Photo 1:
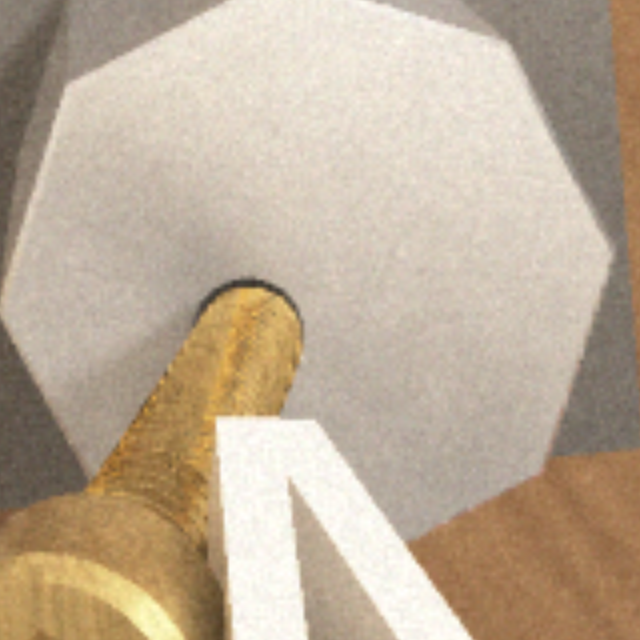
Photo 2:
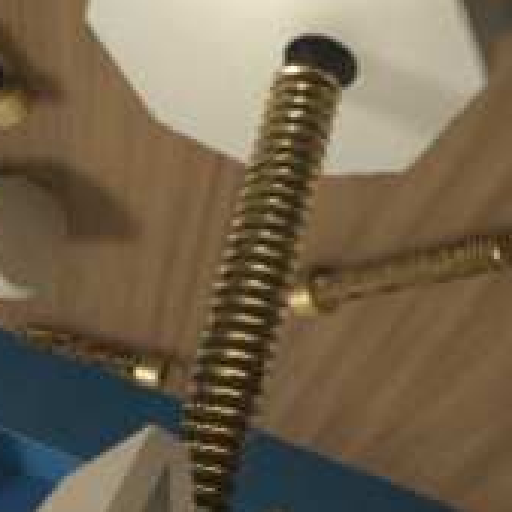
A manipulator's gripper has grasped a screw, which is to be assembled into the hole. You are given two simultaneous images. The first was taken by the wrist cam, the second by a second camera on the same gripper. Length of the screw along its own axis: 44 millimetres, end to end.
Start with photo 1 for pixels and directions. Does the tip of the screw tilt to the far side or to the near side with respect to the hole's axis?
far side

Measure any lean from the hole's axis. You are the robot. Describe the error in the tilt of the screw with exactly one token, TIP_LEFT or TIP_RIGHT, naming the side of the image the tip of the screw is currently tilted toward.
TIP_RIGHT

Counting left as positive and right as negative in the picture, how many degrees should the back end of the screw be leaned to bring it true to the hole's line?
-10.9°

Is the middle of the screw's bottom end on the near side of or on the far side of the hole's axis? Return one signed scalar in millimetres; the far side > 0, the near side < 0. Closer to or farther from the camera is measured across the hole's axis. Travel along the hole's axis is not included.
-0.5
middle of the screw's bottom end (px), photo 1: (251, 338)
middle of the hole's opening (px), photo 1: (247, 333)
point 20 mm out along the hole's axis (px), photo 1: (291, 522)
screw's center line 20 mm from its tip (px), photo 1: (191, 455)
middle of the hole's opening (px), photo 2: (319, 64)
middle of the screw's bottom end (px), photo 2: (308, 82)
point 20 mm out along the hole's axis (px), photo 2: (245, 255)
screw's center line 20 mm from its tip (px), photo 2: (246, 313)
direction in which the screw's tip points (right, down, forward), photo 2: [0.28, -0.88, 0.38]
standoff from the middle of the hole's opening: 2.0 mm
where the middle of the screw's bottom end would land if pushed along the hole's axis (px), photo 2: (314, 66)
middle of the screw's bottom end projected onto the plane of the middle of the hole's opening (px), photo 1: (248, 324)
